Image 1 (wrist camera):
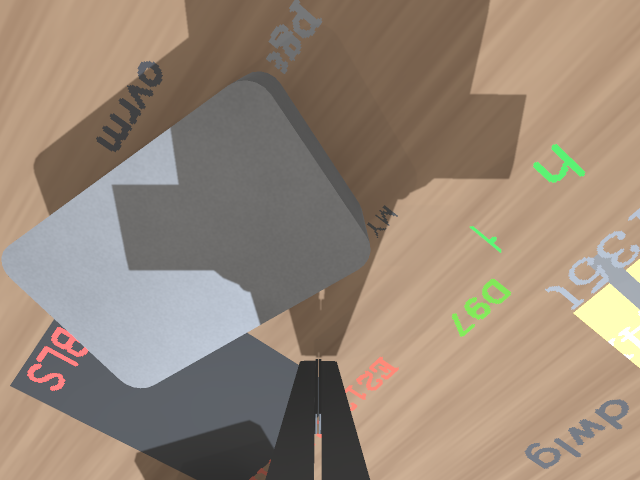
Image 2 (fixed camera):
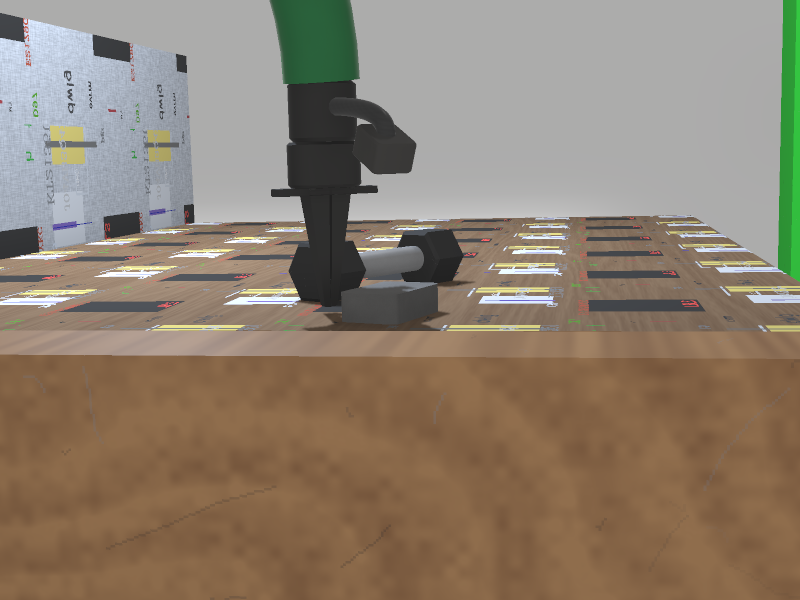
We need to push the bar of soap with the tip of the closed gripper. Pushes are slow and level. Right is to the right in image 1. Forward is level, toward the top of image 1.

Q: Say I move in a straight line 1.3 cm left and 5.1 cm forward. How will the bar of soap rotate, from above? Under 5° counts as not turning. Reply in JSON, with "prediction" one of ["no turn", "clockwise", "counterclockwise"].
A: {"prediction": "counterclockwise"}
